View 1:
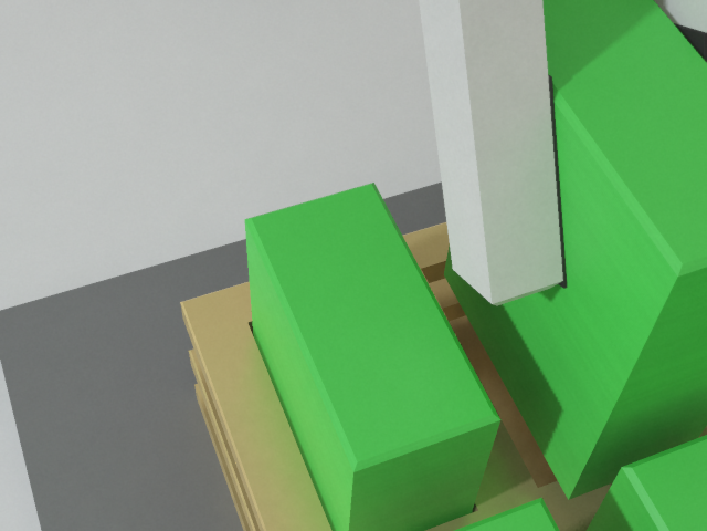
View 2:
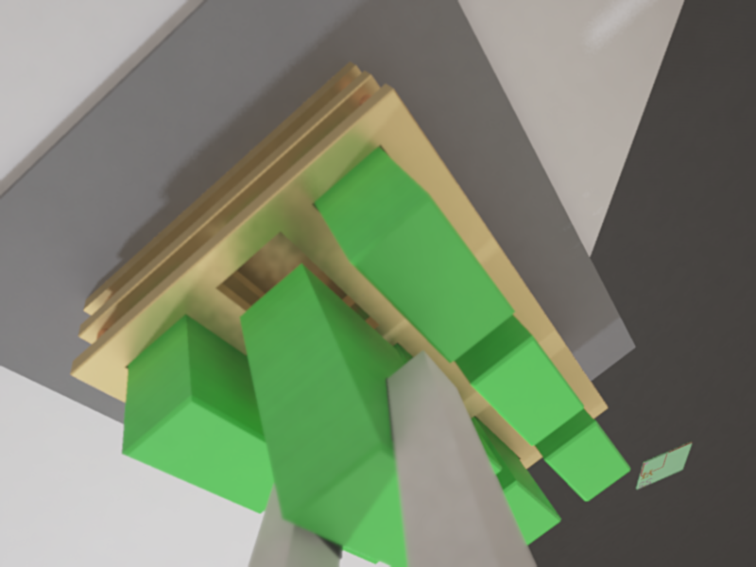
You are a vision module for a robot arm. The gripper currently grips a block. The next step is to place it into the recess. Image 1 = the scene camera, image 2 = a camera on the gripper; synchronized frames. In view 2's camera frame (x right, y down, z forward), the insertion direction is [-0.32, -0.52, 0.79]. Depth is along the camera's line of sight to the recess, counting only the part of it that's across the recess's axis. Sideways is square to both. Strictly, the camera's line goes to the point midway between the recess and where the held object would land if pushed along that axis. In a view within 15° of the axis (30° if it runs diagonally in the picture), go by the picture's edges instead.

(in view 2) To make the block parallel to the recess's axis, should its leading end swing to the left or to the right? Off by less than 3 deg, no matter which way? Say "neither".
neither
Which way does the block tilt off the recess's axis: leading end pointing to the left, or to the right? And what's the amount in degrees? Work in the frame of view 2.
0 deg
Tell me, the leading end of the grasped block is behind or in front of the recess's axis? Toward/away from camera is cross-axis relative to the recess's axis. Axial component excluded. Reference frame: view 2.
behind
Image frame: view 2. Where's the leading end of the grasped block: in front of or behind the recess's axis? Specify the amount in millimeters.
behind, 6 mm
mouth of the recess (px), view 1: (534, 350)
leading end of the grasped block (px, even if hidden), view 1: (558, 361)
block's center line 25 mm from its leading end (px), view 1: (588, 281)
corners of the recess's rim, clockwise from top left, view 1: (420, 268), (531, 234), (660, 442), (537, 488)
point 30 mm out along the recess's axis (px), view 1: (565, 256)
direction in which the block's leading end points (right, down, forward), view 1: [-0.03, 0.59, 0.81]
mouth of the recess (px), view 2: (304, 308)
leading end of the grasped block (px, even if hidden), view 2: (323, 332)
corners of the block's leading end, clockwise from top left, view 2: (243, 314), (300, 265), (391, 348), (342, 388)
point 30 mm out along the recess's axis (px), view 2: (329, 372)
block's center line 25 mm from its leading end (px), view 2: (347, 389)
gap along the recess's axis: 7 mm
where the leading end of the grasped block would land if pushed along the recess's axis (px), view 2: (318, 319)
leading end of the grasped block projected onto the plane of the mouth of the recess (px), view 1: (551, 380)
